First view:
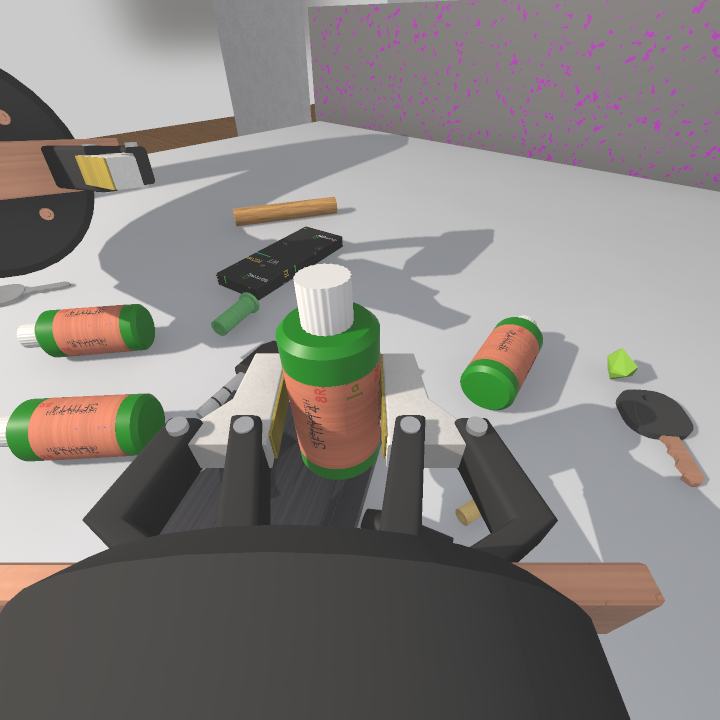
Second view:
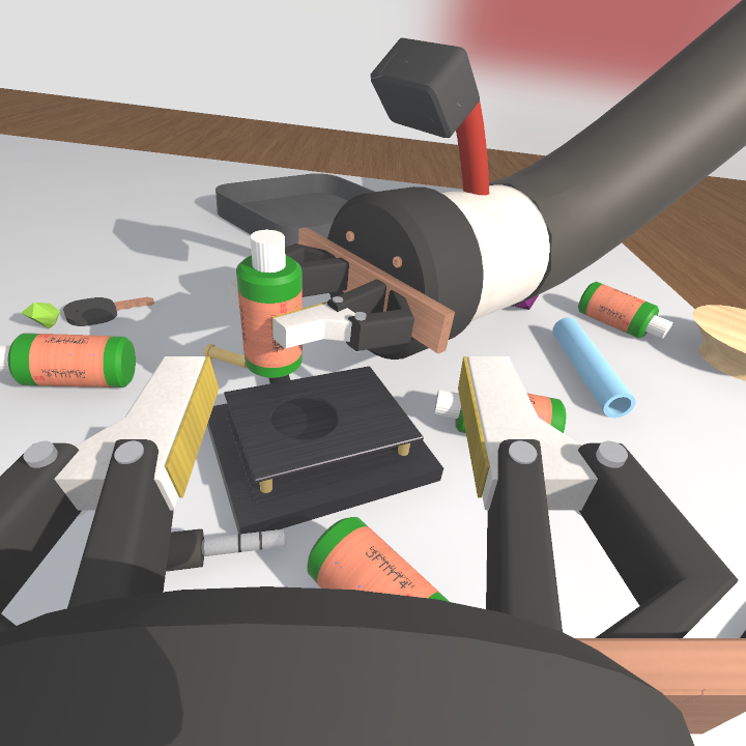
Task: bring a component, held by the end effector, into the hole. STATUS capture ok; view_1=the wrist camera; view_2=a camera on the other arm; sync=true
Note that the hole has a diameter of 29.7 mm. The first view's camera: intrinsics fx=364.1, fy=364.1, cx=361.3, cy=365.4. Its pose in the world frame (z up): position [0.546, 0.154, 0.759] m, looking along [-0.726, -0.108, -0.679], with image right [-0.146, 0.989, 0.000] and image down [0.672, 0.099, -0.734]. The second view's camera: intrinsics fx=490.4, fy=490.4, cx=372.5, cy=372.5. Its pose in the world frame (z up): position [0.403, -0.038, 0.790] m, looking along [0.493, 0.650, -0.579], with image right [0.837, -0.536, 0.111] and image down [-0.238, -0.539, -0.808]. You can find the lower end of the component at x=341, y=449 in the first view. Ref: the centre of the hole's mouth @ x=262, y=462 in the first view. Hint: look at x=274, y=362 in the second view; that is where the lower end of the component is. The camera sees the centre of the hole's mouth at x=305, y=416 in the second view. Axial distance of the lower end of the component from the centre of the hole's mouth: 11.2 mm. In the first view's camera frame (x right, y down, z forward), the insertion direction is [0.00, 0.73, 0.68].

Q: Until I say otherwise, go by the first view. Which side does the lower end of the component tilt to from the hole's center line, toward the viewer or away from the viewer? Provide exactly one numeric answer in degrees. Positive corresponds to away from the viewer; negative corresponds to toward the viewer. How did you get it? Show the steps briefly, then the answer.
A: If it were straight, the component would be seen about 35° from end-on
It's seen about 38° from end-on
Its upper end leans 38 - 35 = 3° away from the viewer, so its lower end points toward the viewer
Answer: -3

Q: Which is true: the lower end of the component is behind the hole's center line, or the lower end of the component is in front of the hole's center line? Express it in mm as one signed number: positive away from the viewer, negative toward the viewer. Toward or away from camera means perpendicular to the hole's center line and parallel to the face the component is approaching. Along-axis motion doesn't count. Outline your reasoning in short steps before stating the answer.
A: The first view: lower end at x=341, y=449, hole at x=262, y=462
The second view: lower end at x=274, y=362, hole at x=305, y=416
Let g be the gap along the axis, d the offset away from the first view's camera, and s the offset to the right in the first view
s ≈ 26.8 mm
In the first view it looks -5.3 mm out along the axis: 0.58 g + 0.81 d - 0.14 s = -5.3
In the second view it looks 24.4 mm out along the axis: 0.75 g - 0.52 d + 0.4 s = 24.4
Solving: g = 11.3 mm, d = -10.0 mm
Answer: -10.0

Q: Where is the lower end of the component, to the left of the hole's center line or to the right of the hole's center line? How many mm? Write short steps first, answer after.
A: Lower end at x=341, y=449, hole at x=262, y=462
Gap along the axis ≈ 11.2 mm
Pushed straight in, it lands at x=342, y=467
Its miss has a component of 77.3 px to the right
Scale that way ≈ 2.89 px/mm
Offset = 77.3 / 2.89 = 26.7 mm
Answer: 26.7 mm right

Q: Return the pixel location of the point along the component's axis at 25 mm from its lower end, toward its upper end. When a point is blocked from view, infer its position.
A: x=335, y=394

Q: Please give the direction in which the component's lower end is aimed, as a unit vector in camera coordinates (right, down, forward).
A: [0.03, 0.77, 0.63]

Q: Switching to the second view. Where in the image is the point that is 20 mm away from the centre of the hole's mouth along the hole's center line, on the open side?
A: x=306, y=380

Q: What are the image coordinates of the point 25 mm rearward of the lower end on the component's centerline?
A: x=271, y=317

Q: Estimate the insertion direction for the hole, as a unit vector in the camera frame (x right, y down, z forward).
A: [-0.11, 0.81, 0.58]

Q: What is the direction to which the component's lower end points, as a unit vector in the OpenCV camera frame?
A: [-0.09, 0.77, 0.63]

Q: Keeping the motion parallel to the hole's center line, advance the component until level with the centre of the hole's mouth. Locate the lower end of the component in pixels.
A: x=274, y=382
